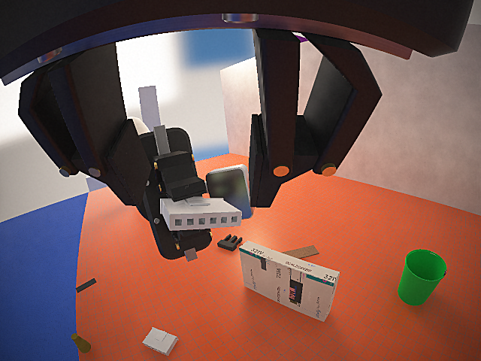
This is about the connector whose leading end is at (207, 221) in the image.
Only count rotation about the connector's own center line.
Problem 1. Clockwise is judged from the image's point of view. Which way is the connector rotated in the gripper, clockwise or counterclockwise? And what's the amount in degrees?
15 deg clockwise
